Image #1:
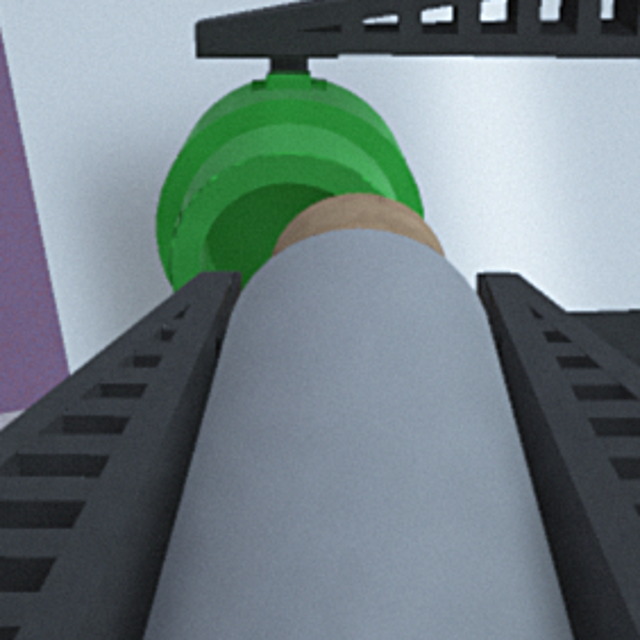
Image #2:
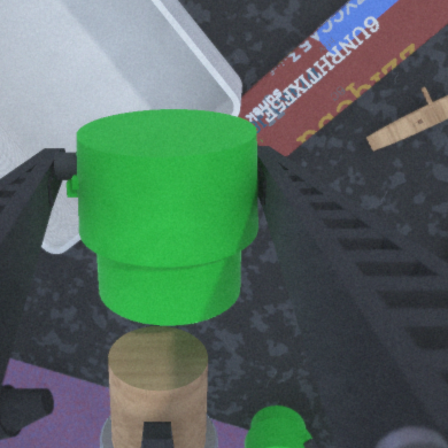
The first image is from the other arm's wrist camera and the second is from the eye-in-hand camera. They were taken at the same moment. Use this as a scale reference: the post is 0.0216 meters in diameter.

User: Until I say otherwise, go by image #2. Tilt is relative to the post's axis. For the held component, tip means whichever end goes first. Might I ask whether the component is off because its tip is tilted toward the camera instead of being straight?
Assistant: Yes
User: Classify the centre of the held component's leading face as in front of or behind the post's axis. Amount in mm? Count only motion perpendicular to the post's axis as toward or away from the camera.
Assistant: 9 mm behind
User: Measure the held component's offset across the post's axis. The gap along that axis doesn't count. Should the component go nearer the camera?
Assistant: Yes
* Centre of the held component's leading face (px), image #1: [289, 269]
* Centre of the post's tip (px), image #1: [358, 280]
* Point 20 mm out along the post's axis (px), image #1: [358, 230]
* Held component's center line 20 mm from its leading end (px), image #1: [291, 221]
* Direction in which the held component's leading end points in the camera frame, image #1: [0.02, 0.38, -0.92]
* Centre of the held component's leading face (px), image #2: [169, 286]
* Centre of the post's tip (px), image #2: [158, 356]
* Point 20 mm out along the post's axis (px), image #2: [157, 276]
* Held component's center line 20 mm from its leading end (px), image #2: [167, 203]
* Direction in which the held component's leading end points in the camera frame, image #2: [0.03, 0.94, 0.33]
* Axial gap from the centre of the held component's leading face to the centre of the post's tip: 12 mm
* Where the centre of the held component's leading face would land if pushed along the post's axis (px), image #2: [169, 330]
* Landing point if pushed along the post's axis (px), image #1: [284, 301]
